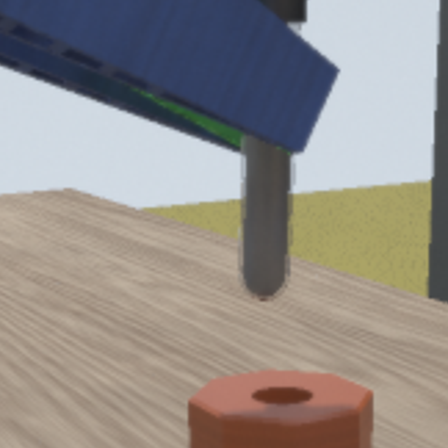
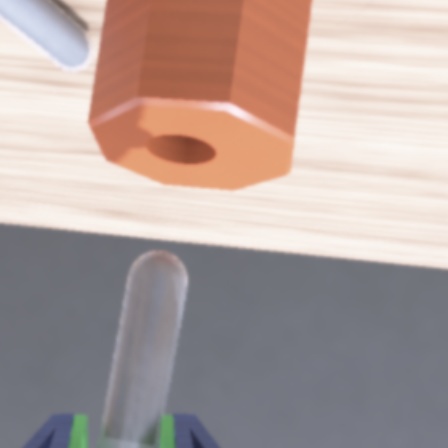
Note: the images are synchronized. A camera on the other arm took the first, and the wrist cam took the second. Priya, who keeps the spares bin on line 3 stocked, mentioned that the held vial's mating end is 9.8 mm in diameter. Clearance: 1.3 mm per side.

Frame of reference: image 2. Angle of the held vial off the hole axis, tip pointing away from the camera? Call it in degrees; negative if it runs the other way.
-2

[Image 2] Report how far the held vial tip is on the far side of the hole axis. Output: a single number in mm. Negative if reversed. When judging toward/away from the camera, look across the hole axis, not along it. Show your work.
Image 2: tip at (162, 252), hole at (181, 150)
Image 1: tip at (263, 300), hole at (282, 395)
Let g be the gap along the axis, d the offset away from image 2's camera, and s the offset to the right in image 2
s ≈ -0.6 mm
In image 2 it looks 16.5 mm out along the axis: 0.92 g + 0.39 d = 16.5
In image 1 it looks -3.8 mm across the axis (right is positive): 0.93 d - 0.37 s = -3.8
Solving: g = 19.8 mm, d = -4.3 mm
Answer: -4.3

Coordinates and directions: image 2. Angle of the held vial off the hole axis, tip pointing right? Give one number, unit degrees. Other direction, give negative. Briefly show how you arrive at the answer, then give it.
Tip at (162, 252)
30 mm back along its center line: (130, 431)
If it were straight, that would be at (137, 432)
The difference has a component of 6.2 px left
At about 6.17 px/mm, that's 6.2 / 6.17 = 1.0 mm
Its back end leans asin(1.0 / 30) = 2° that way, so its tip points right
Answer: 2

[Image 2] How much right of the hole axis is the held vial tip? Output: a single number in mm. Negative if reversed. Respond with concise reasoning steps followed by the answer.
Tip at (162, 252), hole at (181, 150)
Gap along the axis ≈ 19.7 mm
Pushed straight in, it lands at (179, 139)
Its miss has a component of 3.3 px left
Scale that way ≈ 5.87 px/mm
Offset = 3.3 / 5.87 = 0.6 mm
Answer: -0.6
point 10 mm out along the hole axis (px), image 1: (282, 346)
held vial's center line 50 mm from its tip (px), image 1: (273, 25)
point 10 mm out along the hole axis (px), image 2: (173, 205)
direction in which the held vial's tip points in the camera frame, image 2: [0.18, -0.98, 0.07]
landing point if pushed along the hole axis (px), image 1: (263, 398)
